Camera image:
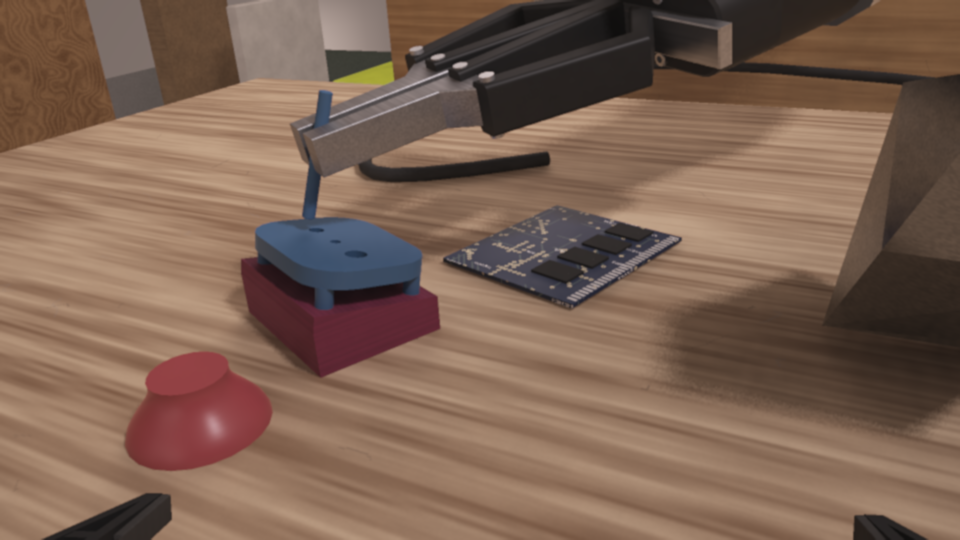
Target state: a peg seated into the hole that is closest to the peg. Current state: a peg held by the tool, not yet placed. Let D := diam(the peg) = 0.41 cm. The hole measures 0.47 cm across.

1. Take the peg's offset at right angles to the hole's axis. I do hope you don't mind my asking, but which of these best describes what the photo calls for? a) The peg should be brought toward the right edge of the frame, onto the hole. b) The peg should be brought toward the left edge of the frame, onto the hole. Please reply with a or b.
a
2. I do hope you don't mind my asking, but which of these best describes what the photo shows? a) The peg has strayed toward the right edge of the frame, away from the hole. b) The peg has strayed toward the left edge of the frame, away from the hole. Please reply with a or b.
b
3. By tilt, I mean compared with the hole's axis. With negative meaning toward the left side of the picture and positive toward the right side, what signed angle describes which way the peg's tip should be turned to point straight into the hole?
+6°
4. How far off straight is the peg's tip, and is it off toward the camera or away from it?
2°, away from the camera
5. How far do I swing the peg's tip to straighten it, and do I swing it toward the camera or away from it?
2°, toward the camera
